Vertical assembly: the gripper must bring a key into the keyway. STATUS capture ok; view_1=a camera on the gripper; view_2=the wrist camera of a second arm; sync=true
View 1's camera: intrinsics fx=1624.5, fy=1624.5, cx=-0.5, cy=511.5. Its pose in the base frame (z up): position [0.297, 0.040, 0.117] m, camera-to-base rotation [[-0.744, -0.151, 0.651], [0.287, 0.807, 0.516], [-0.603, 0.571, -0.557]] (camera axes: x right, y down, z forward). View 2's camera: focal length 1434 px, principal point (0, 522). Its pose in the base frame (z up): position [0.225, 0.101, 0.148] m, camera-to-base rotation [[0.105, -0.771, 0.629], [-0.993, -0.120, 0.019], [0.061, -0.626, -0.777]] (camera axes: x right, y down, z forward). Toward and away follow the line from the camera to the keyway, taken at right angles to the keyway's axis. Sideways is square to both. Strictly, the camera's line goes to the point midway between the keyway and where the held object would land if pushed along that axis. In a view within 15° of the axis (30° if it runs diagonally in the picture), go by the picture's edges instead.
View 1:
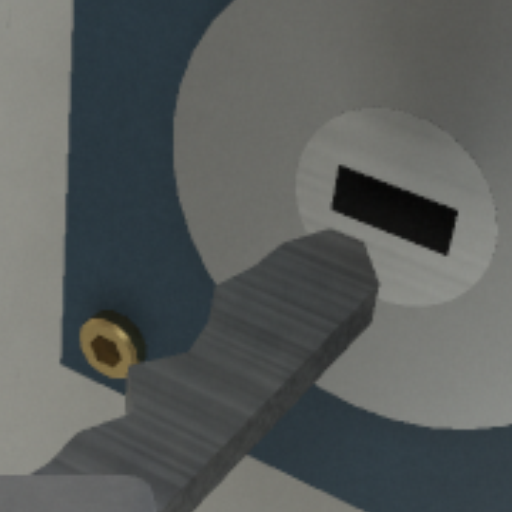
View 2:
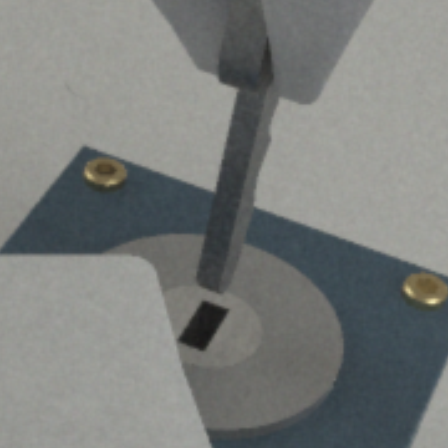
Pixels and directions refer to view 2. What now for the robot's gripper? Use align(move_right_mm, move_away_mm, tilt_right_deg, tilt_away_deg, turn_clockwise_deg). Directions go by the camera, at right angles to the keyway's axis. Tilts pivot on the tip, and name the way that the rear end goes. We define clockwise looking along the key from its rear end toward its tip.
align(-0.2, -0.1, 0, 0, 0)

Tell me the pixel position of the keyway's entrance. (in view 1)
(393, 209)

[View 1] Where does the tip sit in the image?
(343, 254)

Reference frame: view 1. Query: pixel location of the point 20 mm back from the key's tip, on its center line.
(157, 438)

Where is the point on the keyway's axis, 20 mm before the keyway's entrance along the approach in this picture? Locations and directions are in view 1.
(220, 381)

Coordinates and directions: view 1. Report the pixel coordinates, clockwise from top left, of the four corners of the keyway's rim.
(339, 163), (459, 210), (447, 256), (331, 209)

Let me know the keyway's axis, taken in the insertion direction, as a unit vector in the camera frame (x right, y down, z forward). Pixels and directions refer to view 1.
[0.60, -0.57, 0.56]

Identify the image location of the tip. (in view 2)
(214, 285)

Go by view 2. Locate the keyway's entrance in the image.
(203, 325)

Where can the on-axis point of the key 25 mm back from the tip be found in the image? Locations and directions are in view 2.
(261, 90)

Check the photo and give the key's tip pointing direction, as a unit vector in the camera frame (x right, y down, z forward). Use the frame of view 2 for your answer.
[-0.06, 0.63, 0.78]

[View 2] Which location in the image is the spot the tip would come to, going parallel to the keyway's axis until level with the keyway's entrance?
(205, 325)

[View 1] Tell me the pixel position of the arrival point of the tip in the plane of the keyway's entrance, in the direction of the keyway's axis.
(391, 206)

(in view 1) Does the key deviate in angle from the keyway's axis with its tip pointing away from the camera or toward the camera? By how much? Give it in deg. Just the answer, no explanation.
0°
